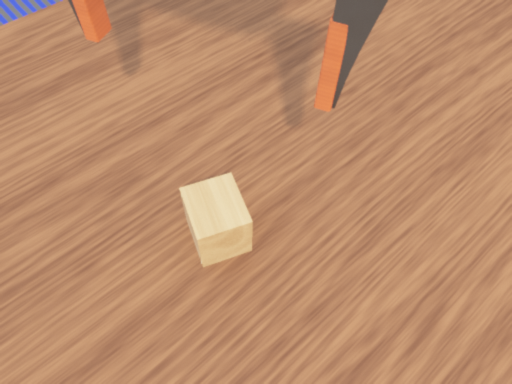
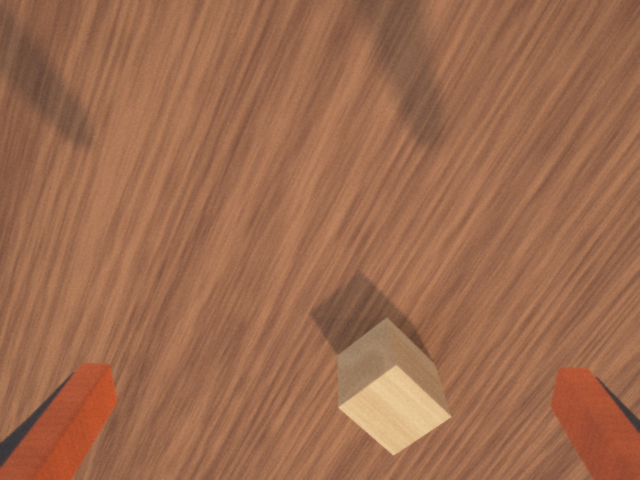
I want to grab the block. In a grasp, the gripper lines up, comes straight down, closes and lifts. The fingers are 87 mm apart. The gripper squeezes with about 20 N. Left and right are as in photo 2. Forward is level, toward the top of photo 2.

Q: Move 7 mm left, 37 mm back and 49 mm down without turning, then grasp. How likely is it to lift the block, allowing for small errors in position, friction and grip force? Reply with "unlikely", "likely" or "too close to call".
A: likely

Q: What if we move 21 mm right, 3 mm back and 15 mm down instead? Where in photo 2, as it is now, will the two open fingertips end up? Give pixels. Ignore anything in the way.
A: (235, 353) and (619, 356)
